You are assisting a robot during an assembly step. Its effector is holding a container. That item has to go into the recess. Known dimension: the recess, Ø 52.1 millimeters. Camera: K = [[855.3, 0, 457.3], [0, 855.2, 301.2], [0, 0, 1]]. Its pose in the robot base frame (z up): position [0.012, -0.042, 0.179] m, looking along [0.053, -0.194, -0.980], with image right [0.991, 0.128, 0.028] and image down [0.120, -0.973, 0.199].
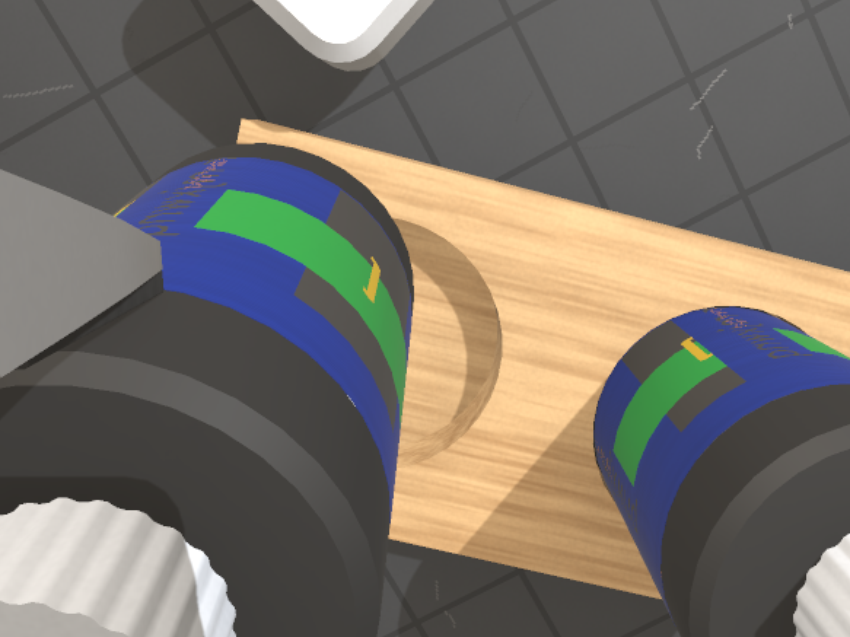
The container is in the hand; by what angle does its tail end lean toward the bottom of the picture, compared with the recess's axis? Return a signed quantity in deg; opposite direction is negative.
+11
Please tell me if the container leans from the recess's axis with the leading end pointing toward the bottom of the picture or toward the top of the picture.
up
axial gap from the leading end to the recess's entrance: 15.3 mm
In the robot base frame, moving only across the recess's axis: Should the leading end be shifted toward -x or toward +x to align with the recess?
+x
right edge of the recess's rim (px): (502, 346)
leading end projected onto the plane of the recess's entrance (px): (284, 270)
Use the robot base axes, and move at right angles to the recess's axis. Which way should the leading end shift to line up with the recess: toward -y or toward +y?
-y
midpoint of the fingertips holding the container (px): (156, 544)
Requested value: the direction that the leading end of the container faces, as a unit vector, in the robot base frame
[0.00, 0.20, -0.98]
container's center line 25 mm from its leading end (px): (236, 346)
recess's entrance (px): (370, 347)
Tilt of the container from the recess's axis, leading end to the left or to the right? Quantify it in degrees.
1 degree right
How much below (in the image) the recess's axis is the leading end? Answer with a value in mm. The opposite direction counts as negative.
-15.5
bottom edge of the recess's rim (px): (373, 470)
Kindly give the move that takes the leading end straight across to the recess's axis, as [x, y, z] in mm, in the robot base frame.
[18.2, -13.3, 0.0]
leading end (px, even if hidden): (269, 284)
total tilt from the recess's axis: 11 degrees
